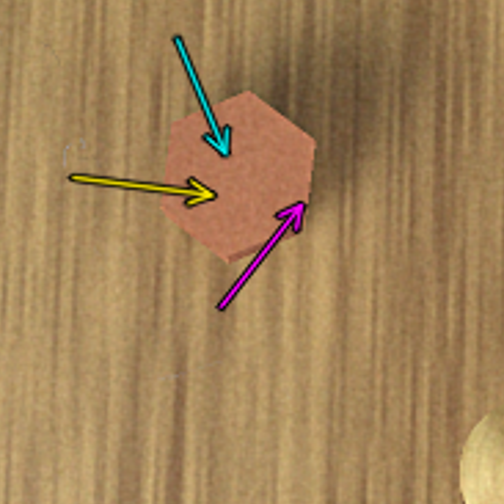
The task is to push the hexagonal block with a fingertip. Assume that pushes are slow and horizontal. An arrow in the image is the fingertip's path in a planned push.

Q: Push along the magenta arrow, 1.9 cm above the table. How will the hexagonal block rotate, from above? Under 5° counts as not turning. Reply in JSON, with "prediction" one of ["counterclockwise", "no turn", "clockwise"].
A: {"prediction": "counterclockwise"}
